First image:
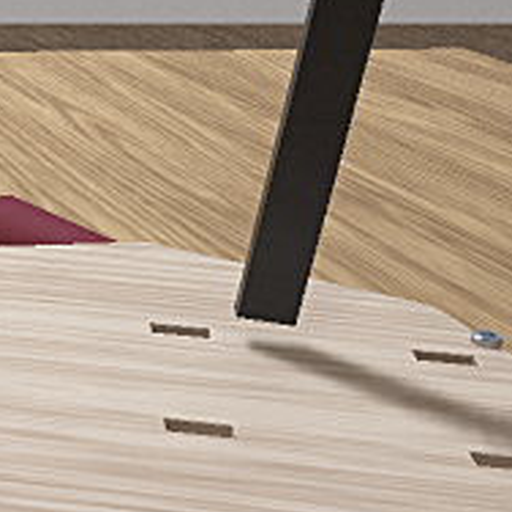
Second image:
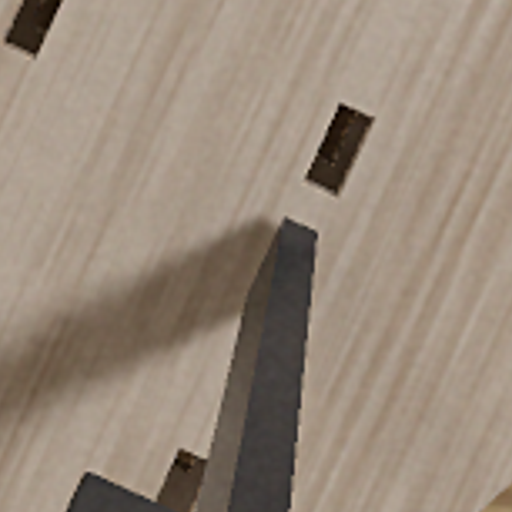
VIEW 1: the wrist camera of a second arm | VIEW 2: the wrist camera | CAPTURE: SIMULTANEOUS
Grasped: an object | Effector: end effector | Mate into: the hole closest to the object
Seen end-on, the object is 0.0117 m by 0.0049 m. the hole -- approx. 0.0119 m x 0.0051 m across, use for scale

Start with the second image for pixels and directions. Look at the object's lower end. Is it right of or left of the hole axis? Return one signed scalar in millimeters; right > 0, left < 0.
-8

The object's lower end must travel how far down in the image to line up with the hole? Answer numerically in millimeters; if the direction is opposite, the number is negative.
-14

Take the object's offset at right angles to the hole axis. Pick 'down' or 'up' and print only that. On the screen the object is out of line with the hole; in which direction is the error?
down

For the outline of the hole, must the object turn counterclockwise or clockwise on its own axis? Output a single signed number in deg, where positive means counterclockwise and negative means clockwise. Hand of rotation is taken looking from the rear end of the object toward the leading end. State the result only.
0

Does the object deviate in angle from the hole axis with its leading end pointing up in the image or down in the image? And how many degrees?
2° up

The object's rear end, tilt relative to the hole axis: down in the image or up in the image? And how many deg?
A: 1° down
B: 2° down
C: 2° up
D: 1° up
B

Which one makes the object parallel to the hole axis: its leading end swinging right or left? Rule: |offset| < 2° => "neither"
left

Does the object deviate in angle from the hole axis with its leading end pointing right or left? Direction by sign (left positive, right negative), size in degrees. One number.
-4
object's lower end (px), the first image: (264, 316)
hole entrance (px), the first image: (181, 330)
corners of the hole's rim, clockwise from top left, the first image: (150, 322), (209, 328), (212, 338), (152, 332)
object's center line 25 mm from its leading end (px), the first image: (295, 198)
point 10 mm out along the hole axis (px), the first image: (188, 284)
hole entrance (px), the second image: (338, 150)
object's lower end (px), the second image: (282, 263)
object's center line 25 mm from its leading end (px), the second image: (268, 343)
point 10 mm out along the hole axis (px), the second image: (342, 168)
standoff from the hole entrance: 5 mm
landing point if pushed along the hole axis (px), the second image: (282, 251)
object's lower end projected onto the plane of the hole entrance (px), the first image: (260, 340)

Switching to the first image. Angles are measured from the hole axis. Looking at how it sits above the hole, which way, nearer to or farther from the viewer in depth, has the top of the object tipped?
Toward the viewer

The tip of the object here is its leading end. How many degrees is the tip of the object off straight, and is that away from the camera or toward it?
2°, away from the camera
